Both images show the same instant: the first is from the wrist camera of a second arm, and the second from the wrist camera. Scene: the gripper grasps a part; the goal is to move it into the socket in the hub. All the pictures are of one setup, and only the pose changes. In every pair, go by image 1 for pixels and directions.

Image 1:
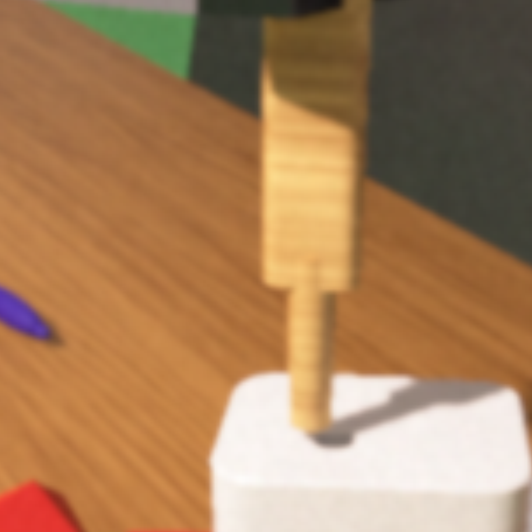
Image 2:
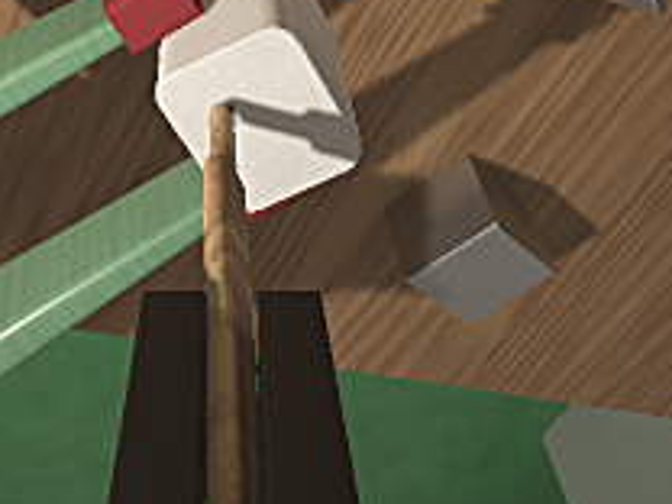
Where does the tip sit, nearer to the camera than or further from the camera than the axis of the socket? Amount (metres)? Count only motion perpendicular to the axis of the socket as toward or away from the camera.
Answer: Further, 0.0001 m
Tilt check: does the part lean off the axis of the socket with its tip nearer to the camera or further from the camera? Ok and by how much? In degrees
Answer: 0 deg
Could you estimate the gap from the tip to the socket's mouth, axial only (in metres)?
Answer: 0.0018 m

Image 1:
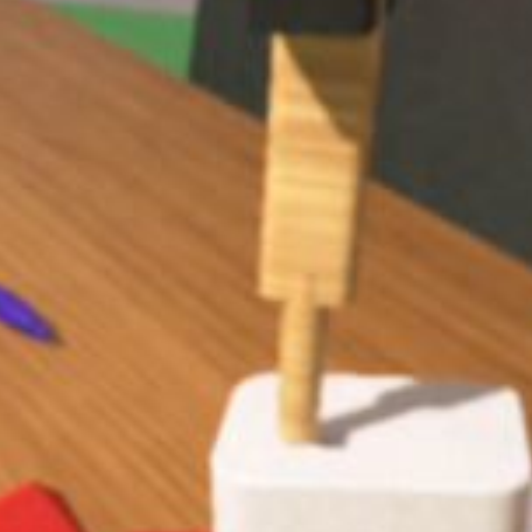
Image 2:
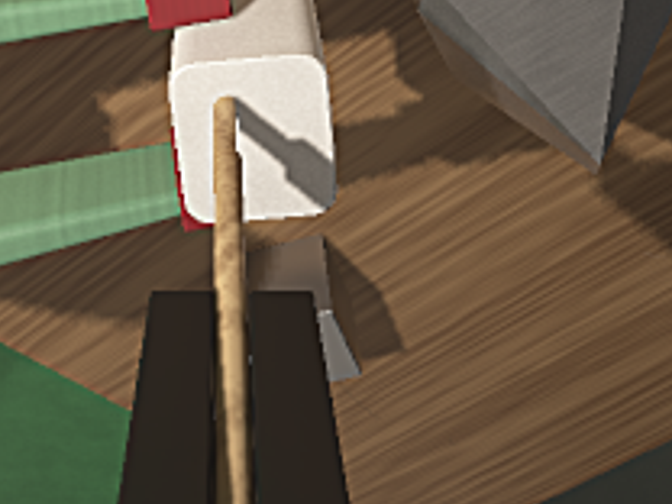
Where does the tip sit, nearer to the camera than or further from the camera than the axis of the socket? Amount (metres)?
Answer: Further, 0.0001 m
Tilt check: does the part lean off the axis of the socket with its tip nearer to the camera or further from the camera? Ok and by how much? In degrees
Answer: 0 deg
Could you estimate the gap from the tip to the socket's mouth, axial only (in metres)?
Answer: 0.0005 m

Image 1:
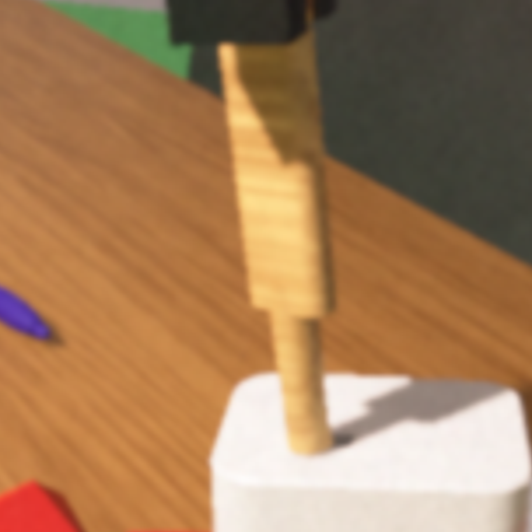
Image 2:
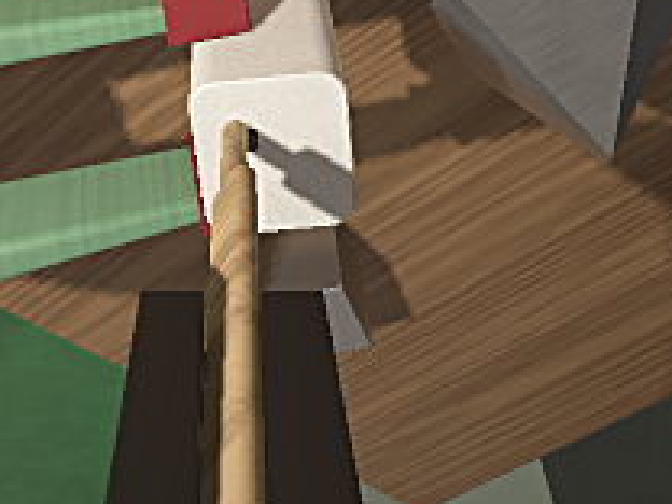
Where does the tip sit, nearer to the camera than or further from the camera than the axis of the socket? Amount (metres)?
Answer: Nearer, 0.0021 m
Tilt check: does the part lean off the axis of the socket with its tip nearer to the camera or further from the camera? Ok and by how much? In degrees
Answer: 0 deg
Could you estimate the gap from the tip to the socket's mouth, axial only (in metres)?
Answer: 0.0004 m

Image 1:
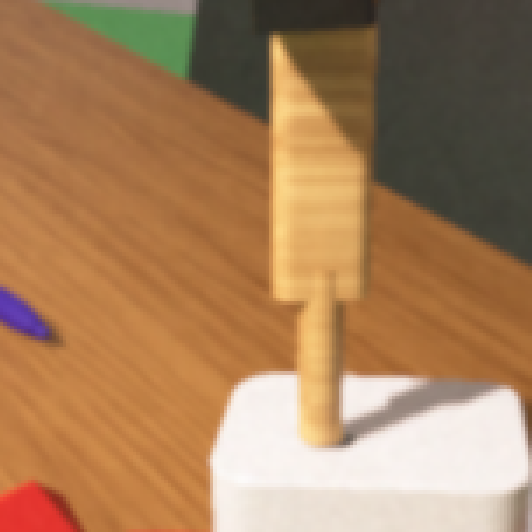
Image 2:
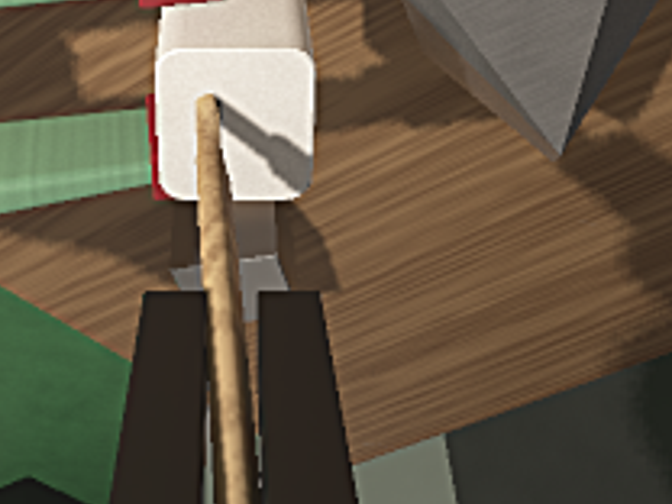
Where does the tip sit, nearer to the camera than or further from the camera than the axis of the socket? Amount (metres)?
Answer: Nearer, 0.0006 m
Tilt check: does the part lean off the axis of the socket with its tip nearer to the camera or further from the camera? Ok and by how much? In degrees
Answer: Nearer, 4 deg
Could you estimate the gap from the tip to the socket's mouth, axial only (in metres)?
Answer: 0.0005 m

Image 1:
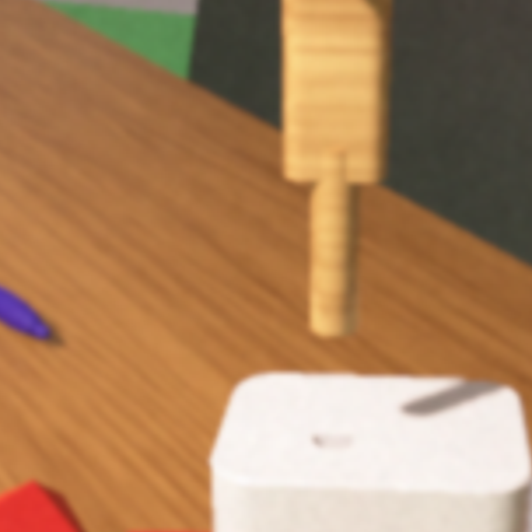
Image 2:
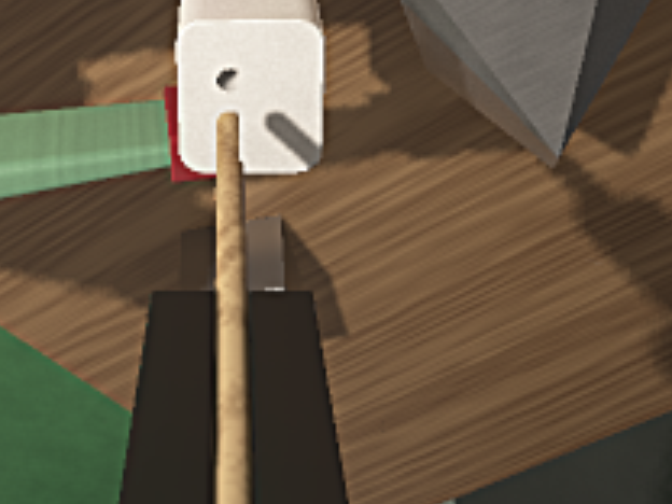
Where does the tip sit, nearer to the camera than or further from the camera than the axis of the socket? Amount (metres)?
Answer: 0.0000 m
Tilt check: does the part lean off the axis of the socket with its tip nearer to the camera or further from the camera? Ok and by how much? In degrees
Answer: 0 deg
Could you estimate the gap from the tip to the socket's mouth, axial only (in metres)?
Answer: 0.0119 m
